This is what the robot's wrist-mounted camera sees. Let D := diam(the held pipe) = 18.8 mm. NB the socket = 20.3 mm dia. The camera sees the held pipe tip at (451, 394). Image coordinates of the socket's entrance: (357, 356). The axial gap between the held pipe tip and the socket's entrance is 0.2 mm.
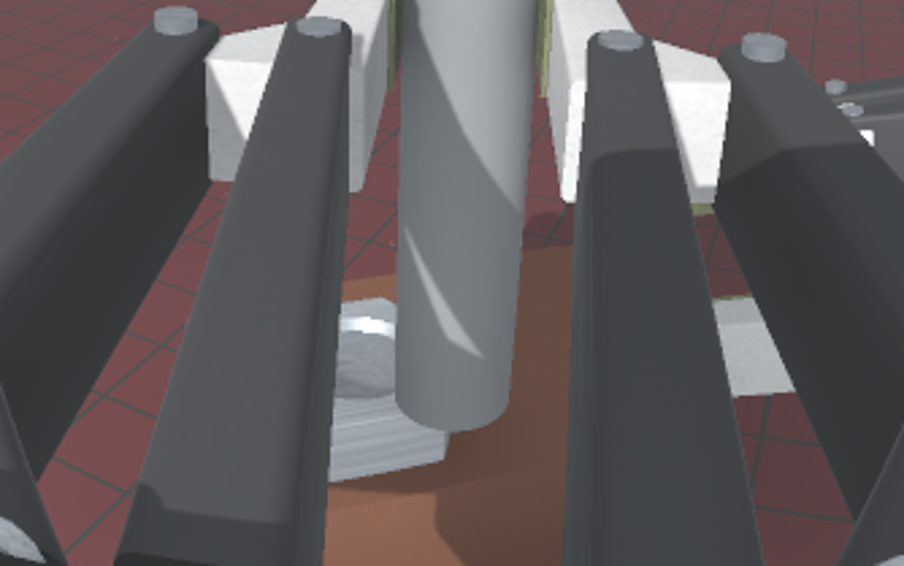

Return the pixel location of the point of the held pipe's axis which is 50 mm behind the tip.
(465, 129)

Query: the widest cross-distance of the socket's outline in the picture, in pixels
117 px

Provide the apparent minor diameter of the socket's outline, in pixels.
69 px

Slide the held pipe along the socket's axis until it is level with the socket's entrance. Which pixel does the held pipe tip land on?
(451, 395)

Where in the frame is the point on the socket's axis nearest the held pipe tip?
(357, 356)

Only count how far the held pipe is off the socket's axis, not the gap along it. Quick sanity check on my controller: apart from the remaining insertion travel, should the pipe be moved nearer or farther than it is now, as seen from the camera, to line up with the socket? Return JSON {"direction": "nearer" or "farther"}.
{"direction": "farther"}

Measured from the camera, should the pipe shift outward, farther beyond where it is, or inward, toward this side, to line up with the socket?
Outward
